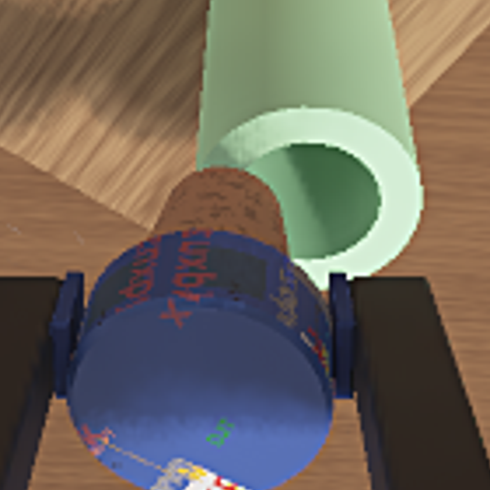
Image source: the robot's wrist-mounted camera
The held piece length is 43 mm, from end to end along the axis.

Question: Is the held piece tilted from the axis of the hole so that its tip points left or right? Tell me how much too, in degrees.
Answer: 2.3 degrees right

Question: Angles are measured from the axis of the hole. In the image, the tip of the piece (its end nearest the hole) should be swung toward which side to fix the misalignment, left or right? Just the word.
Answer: left

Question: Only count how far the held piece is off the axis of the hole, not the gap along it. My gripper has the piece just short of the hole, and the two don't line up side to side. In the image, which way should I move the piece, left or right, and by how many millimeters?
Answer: Right, 14 mm

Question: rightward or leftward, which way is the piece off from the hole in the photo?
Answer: leftward

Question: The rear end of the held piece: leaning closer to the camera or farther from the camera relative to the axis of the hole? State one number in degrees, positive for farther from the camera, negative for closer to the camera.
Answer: -4.6

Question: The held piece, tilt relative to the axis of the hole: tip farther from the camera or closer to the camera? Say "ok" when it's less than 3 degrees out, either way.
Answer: Farther

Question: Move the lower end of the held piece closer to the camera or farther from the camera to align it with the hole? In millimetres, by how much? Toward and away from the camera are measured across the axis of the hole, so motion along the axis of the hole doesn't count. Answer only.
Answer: 8 mm farther

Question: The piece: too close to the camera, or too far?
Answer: Too close

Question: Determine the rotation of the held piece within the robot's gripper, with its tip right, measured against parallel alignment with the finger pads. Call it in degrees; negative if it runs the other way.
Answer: +3.7

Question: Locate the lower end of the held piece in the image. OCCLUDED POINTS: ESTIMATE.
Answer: [223, 216]

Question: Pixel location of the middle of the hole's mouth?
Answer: [307, 203]

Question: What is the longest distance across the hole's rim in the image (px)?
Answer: 147

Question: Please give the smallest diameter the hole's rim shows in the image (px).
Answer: 117

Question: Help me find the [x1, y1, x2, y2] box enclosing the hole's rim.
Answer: [233, 142, 381, 259]

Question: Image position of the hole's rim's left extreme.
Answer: [233, 203]

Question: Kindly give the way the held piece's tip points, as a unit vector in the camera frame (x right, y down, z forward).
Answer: [0.06, -0.46, 0.89]

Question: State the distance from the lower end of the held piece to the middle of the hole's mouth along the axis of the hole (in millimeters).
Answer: 14

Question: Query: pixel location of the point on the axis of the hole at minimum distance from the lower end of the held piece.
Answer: [309, 255]

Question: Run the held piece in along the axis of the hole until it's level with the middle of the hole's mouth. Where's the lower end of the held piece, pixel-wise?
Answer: [225, 165]
